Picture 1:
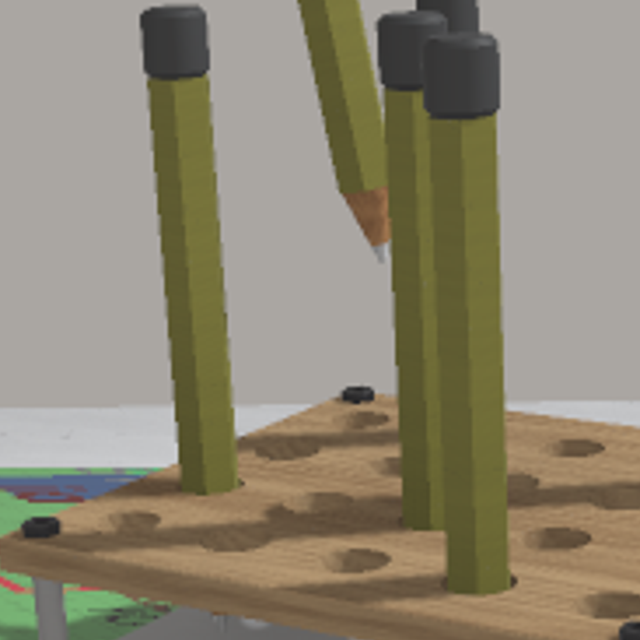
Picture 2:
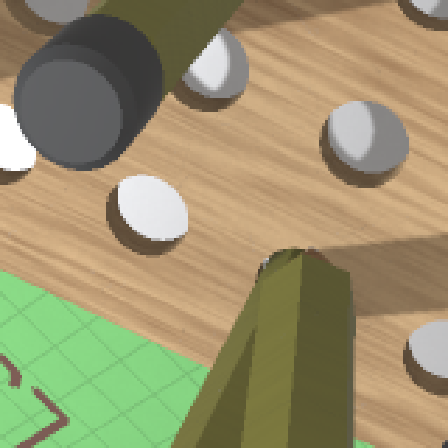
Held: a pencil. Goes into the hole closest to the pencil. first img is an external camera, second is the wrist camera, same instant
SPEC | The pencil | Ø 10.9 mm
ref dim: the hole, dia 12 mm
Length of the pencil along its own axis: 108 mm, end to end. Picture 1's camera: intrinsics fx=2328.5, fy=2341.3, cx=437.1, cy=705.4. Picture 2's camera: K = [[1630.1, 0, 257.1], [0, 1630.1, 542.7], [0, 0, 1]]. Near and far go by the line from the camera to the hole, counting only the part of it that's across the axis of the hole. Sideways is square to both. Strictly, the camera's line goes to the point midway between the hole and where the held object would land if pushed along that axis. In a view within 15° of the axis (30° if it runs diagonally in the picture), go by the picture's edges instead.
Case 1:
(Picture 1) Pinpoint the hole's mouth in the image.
(393, 466)
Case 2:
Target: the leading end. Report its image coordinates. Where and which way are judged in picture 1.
(383, 262)
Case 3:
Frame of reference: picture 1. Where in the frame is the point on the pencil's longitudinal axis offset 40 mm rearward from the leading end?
(333, 25)
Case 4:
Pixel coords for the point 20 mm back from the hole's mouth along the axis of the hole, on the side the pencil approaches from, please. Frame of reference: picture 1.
(388, 356)
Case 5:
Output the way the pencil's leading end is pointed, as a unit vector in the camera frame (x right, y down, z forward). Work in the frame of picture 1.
[0.20, 0.91, 0.35]
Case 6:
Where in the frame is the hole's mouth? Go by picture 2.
(364, 144)
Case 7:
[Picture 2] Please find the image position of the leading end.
(312, 251)
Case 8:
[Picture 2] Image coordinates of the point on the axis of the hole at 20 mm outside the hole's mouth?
(337, 200)
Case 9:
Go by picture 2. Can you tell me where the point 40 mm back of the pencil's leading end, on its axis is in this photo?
(300, 419)
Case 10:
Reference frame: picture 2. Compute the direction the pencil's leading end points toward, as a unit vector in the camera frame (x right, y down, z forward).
[0.06, -0.54, 0.84]
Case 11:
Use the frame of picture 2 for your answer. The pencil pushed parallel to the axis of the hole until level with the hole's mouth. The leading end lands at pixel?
(363, 142)
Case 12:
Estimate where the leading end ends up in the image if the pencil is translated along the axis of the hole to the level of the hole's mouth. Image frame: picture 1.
(393, 467)
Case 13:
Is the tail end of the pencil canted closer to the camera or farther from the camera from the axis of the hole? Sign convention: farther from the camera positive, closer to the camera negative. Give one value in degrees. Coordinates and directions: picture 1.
1
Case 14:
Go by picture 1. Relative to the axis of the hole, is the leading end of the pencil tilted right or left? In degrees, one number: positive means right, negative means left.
9
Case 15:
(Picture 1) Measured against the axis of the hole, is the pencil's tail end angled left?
Yes
